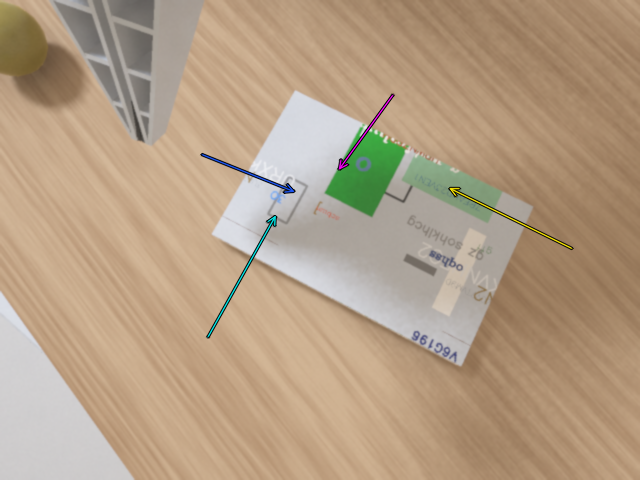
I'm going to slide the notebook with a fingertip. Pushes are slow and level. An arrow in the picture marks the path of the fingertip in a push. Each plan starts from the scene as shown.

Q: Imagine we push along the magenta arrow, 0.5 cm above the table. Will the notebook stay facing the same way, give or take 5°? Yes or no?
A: No

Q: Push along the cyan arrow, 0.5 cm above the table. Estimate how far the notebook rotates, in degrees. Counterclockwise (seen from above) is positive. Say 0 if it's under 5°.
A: -19
